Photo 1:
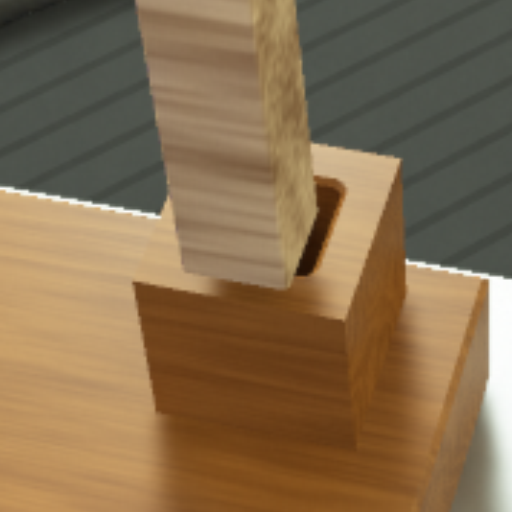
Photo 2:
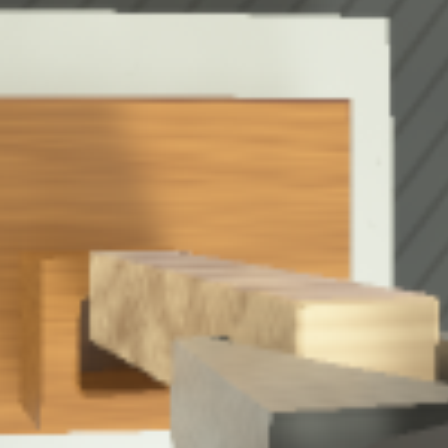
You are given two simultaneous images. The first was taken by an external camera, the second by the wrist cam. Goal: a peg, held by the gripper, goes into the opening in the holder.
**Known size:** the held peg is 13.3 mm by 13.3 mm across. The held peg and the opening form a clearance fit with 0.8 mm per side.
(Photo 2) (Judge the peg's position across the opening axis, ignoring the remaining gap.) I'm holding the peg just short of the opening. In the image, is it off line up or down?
up
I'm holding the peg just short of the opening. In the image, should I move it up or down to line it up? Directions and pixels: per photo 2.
down
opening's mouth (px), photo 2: (127, 344)
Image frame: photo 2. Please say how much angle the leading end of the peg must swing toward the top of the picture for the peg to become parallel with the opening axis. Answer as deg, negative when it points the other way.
0
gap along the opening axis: 4.9 mm
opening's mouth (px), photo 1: (269, 218)
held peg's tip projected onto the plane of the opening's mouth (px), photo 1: (254, 267)
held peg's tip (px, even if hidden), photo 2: (132, 295)
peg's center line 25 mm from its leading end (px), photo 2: (175, 310)
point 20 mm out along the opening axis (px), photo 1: (257, 107)
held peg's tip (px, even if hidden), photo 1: (251, 241)
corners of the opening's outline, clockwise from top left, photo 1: (229, 164), (343, 184), (310, 274), (193, 252)
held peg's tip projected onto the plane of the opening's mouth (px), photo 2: (125, 292)
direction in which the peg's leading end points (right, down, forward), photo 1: [0.02, 0.64, 0.77]
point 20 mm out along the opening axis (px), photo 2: (157, 361)
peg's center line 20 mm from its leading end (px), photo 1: (234, 128)
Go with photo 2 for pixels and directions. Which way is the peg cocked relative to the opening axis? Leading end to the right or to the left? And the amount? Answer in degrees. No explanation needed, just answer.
1 degree left
